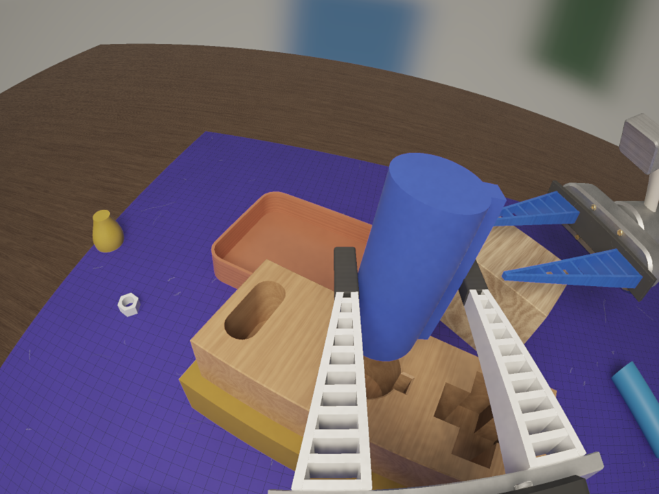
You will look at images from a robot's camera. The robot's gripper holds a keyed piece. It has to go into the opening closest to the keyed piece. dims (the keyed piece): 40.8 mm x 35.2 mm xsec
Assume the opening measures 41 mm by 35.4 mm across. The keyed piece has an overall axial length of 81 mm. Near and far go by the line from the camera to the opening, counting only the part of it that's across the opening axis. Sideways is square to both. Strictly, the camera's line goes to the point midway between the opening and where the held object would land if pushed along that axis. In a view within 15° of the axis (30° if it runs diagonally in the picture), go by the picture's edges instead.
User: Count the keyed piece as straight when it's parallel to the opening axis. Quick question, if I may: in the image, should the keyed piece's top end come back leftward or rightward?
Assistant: It should come back 1.6° leftward.
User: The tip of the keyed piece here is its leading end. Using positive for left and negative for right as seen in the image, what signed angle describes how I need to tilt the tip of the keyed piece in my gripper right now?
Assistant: -1.6°
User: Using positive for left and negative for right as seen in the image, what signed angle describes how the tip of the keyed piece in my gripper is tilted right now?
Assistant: 1.6°
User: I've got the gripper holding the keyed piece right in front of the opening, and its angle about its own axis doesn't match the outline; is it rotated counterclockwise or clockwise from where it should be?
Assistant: It's rotated 27.1° counterclockwise from where it should be.
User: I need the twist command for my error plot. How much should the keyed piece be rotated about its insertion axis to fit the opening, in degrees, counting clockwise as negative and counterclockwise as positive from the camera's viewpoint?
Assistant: -27.1°
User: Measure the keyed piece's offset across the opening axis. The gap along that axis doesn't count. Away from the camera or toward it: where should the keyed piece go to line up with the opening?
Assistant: Toward it
